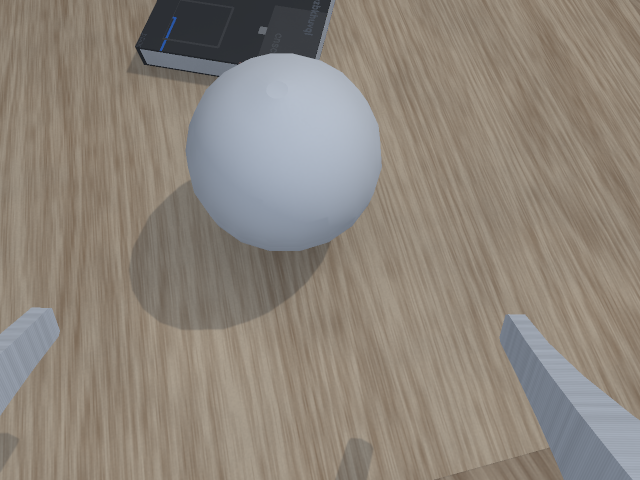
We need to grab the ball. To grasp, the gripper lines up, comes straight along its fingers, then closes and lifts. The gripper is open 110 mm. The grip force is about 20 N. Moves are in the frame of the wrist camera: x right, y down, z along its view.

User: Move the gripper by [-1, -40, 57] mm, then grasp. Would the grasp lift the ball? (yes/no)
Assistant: yes

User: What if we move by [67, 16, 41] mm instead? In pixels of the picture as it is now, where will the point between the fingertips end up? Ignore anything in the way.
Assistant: [484, 346]

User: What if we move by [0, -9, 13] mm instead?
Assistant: [283, 281]

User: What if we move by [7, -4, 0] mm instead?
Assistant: [307, 307]

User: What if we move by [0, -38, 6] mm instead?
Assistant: [281, 172]

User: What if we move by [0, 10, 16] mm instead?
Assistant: [284, 346]

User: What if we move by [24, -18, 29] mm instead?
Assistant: [362, 247]
